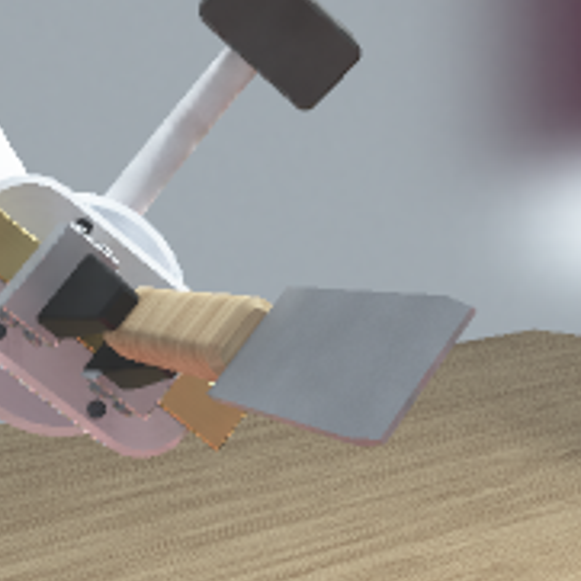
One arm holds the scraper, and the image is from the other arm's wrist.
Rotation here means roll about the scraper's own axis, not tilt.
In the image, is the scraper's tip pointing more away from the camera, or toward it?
toward

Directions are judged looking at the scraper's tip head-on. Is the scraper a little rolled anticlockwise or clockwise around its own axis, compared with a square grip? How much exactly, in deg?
0°
